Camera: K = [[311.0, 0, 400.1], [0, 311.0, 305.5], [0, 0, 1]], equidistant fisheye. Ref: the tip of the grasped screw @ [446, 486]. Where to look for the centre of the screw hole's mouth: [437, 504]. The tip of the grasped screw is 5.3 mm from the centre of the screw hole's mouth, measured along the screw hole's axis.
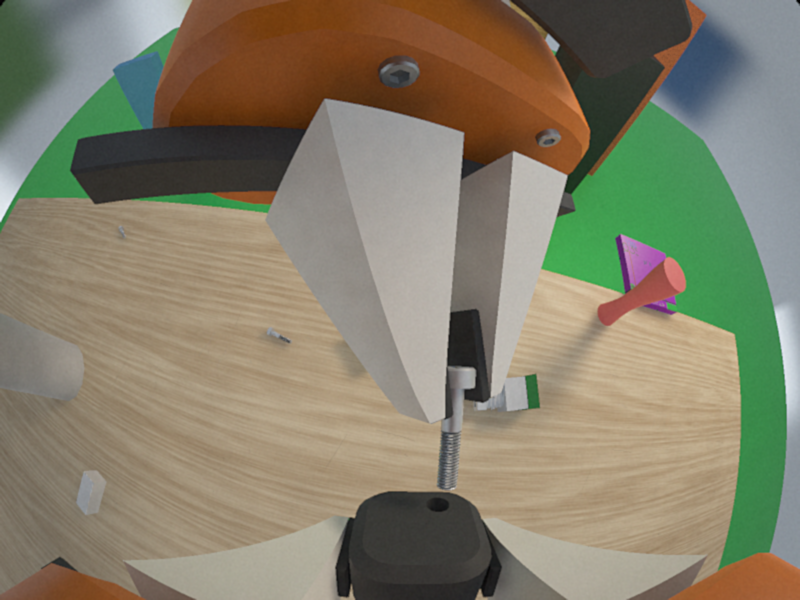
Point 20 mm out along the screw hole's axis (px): [448, 418]
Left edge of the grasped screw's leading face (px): [436, 485]
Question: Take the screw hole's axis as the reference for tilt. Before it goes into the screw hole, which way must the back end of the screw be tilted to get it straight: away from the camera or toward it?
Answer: The back end must be tilted 13° toward the camera.
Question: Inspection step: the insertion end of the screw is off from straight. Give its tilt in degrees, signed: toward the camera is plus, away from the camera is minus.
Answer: 13°
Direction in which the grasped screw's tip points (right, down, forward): [-0.05, 0.99, -0.14]
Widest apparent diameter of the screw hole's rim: 24 px
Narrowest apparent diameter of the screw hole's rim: 15 px
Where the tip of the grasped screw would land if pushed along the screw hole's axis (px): [443, 506]
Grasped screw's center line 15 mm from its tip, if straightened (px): [455, 418]
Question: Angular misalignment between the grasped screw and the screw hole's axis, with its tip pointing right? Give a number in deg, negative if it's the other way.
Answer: 2
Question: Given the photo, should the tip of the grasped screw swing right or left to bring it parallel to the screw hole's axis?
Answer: Left
